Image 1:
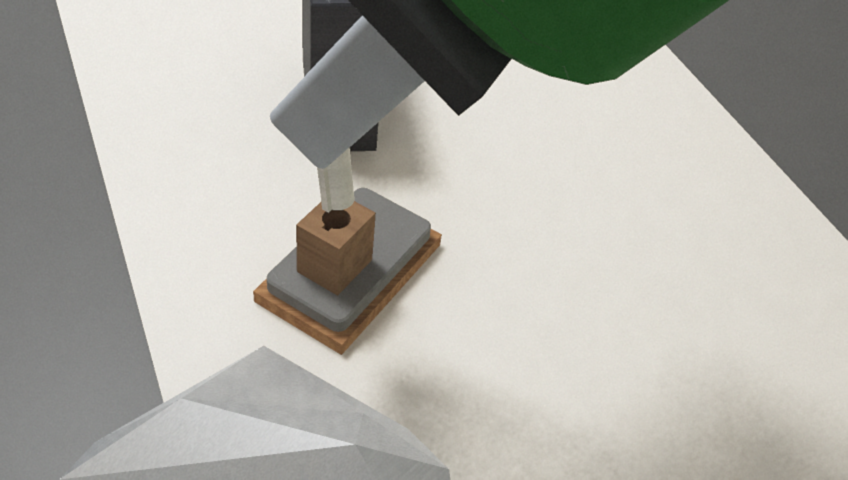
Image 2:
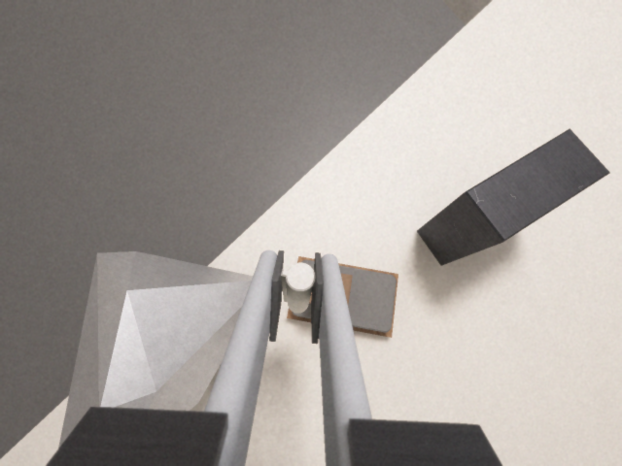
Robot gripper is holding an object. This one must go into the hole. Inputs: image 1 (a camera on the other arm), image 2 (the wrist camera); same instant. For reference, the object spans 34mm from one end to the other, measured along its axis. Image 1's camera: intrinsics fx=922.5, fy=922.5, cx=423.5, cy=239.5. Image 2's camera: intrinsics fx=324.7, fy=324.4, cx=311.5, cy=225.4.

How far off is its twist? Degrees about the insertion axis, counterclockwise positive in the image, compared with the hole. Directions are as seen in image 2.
-4
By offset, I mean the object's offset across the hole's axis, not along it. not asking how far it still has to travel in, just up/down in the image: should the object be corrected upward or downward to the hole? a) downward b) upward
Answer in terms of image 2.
b
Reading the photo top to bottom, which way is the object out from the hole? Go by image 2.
Toward the bottom
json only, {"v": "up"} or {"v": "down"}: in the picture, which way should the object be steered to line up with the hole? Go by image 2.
{"v": "up"}
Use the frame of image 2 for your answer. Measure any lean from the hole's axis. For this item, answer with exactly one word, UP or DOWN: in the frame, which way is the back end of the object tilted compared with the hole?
UP
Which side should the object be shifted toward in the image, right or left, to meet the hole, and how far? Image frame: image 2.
Right, 12.1 mm
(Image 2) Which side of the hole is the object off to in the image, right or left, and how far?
Left, 12.1 mm
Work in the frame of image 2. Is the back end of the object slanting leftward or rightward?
It slants rightward.
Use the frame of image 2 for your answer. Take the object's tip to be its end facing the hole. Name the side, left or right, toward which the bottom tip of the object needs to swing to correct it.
right
